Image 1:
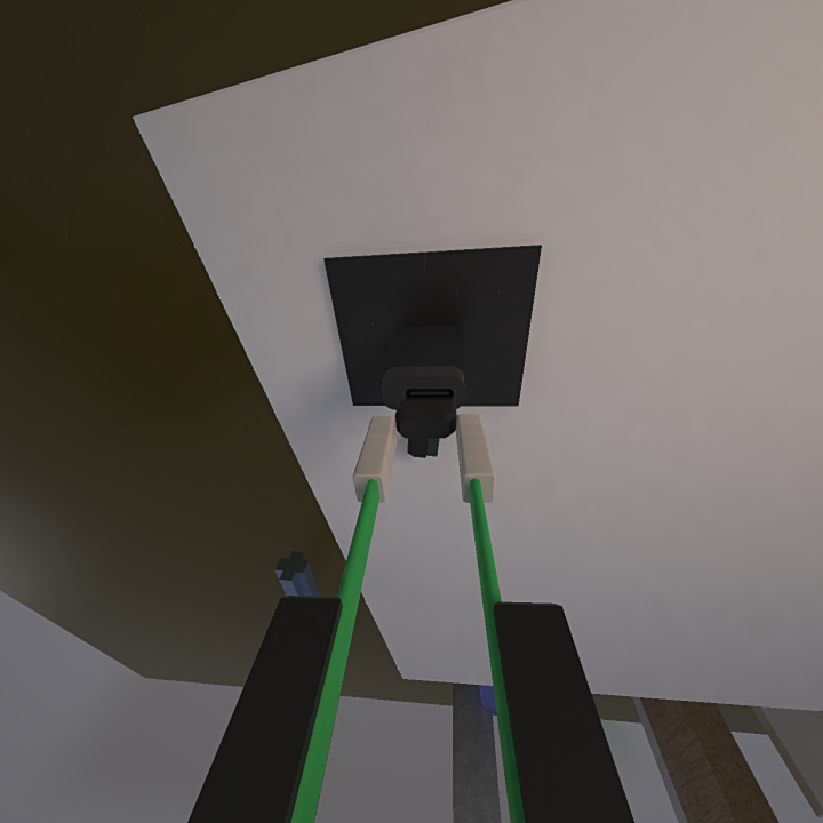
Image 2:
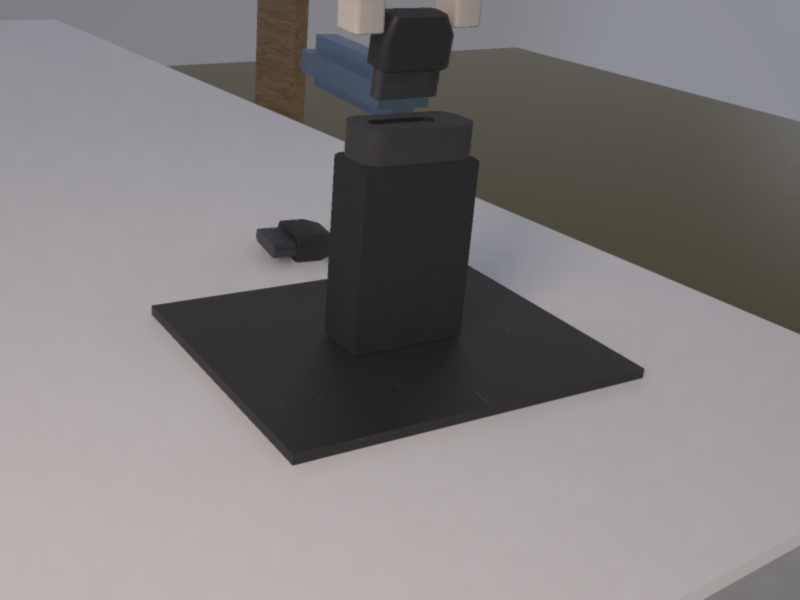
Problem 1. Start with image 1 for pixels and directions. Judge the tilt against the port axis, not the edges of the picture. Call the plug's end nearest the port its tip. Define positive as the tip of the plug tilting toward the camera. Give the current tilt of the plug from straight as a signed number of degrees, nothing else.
-9
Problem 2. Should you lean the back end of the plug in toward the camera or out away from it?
away
